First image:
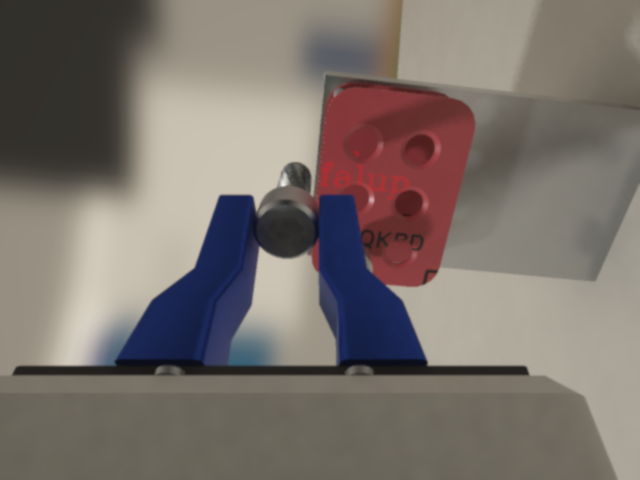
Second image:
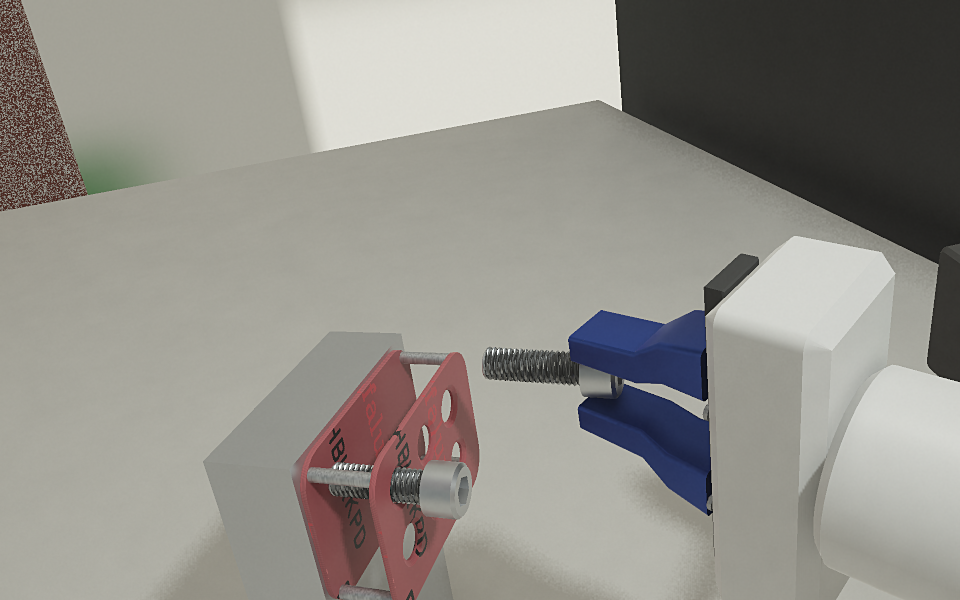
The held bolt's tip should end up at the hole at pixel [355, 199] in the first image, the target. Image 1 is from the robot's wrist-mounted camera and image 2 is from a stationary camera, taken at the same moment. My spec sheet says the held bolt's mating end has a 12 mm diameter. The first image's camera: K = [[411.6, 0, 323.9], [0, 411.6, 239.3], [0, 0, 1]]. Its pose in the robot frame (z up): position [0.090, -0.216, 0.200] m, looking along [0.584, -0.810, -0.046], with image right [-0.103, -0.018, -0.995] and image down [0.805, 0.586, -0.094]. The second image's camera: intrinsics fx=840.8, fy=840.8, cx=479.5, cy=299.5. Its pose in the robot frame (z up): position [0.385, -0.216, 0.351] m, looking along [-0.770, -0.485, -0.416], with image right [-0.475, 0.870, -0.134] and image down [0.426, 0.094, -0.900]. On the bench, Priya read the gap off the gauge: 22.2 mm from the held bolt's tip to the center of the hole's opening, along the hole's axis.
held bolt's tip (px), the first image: (296, 176)
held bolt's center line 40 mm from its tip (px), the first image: (288, 220)
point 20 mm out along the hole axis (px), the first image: (358, 215)
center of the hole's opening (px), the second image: (427, 442)
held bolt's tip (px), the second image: (487, 363)
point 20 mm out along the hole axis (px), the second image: (478, 446)
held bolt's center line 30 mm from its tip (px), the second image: (568, 368)
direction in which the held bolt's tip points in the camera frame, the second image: [-0.93, -0.03, 0.36]
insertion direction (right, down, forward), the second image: [-0.94, -0.01, 0.33]
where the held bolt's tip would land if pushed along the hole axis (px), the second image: (429, 360)
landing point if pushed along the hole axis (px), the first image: (299, 161)
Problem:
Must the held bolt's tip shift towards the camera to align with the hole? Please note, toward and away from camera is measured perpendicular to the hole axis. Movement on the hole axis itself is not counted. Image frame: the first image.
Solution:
no
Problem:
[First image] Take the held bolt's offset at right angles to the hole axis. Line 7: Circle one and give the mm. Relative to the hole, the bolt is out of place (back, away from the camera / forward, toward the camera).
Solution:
Forward, toward the camera, 18 mm
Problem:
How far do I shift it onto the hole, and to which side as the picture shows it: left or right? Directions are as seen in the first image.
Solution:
24 mm to the right
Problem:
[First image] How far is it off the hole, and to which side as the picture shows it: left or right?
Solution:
24 mm to the left
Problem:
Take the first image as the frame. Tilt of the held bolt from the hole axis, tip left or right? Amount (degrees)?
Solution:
0°
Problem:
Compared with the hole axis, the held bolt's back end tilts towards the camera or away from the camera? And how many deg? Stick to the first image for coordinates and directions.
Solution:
away, 2°
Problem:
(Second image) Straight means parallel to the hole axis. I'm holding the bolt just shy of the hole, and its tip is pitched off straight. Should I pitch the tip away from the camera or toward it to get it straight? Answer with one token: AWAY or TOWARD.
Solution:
TOWARD
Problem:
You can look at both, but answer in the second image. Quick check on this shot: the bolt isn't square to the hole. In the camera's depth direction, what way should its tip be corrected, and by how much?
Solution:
Toward the camera, 2°
